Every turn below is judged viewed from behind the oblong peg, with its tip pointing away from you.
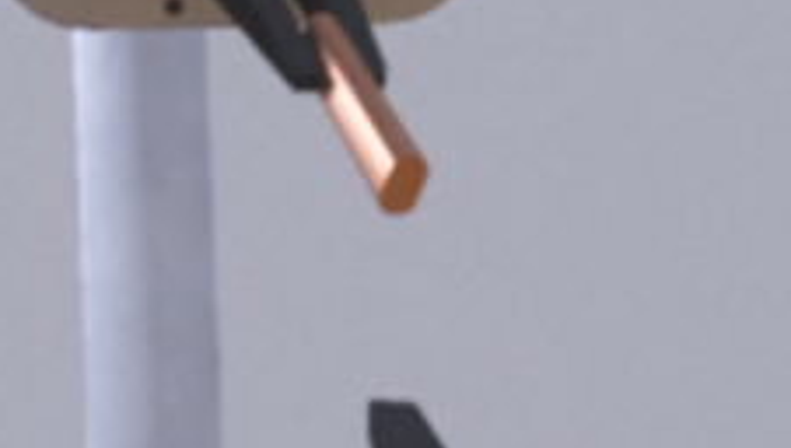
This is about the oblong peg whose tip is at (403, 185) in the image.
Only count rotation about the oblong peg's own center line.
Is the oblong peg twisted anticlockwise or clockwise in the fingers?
Anticlockwise

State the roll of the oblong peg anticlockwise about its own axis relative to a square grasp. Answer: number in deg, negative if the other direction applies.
16
